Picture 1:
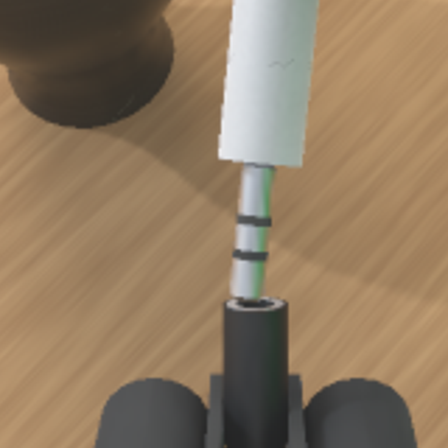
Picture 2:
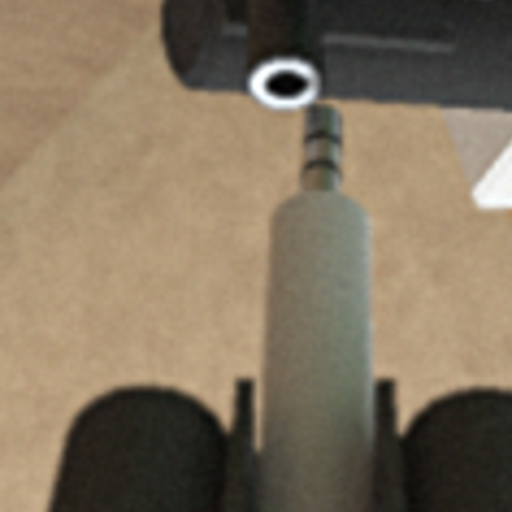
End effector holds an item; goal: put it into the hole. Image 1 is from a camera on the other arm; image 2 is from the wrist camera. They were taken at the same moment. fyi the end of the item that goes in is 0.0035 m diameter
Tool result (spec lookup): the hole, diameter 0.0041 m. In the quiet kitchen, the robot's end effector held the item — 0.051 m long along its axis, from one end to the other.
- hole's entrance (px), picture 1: (255, 304)
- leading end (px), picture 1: (245, 300)
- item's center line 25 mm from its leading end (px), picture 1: (271, 51)
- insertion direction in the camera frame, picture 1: [0.00, 0.99, 0.16]
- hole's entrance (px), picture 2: (286, 84)
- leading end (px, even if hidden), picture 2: (322, 113)
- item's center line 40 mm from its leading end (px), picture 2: (314, 490)
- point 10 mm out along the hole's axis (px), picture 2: (286, 173)
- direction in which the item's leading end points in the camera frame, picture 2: [0.02, -0.63, 0.77]
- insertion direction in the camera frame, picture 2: [-0.02, -0.73, 0.68]
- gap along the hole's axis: 1.4 mm
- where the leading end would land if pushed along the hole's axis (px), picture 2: (322, 102)
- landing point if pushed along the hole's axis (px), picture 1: (246, 313)
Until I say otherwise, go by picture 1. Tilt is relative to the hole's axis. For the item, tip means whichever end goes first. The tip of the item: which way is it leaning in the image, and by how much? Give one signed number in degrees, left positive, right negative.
6°
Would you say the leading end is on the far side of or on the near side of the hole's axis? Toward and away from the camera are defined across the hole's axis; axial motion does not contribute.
near side
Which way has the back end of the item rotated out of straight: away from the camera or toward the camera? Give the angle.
Away from the camera, 5°
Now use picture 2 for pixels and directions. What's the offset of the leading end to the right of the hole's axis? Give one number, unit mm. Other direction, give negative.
3.2
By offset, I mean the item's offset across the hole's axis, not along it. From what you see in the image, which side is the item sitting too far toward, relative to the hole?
The right
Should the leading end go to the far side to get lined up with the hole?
no
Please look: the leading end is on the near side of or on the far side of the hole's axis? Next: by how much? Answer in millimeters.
far side, 2.4 mm
